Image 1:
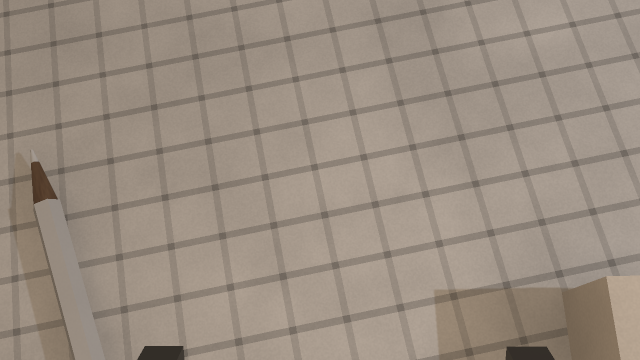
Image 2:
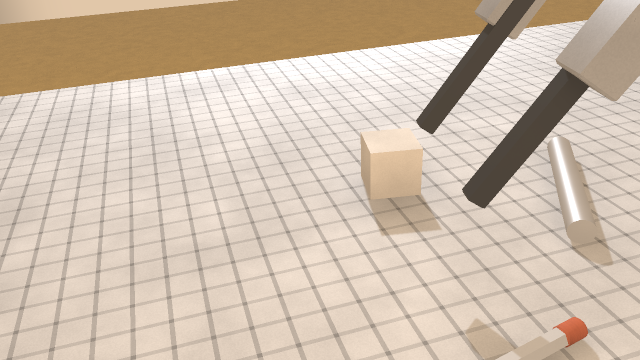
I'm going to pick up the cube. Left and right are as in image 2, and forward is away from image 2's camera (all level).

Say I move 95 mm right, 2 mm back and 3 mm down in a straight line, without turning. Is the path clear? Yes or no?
Yes
